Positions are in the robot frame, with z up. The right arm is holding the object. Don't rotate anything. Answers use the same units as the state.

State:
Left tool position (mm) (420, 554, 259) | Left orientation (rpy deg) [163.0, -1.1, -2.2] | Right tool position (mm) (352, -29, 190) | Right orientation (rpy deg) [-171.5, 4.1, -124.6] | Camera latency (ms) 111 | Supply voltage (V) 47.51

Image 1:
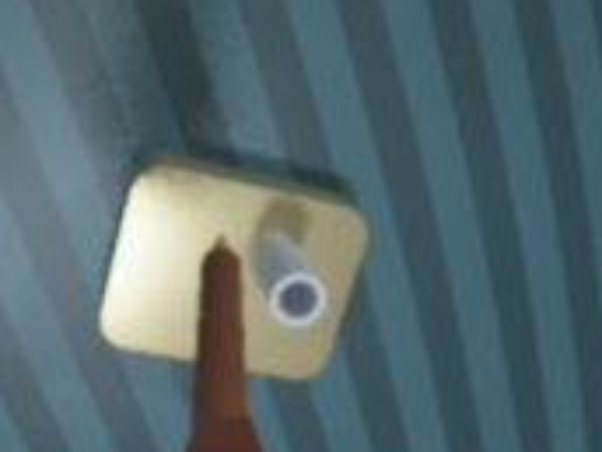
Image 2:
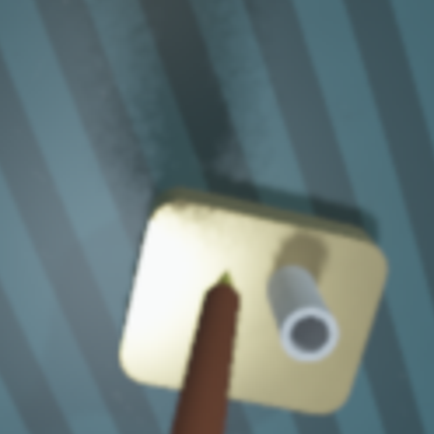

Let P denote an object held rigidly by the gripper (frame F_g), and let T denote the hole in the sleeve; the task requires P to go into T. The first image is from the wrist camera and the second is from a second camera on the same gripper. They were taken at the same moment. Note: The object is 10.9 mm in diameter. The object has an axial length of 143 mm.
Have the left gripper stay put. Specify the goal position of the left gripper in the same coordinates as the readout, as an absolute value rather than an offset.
(420, 554, 259)
